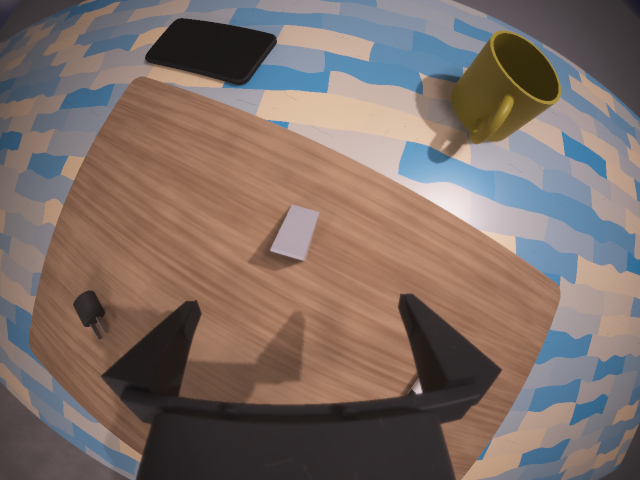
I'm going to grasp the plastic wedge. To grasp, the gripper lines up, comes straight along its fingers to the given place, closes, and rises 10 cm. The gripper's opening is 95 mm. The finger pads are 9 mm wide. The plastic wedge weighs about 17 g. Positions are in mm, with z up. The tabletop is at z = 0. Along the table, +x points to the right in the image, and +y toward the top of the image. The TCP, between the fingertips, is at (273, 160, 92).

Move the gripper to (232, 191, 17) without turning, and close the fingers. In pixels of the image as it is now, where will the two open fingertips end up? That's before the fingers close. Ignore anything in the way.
(190, 250) and (313, 245)

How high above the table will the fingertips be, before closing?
17 mm

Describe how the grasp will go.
It slips out as the fingers close.
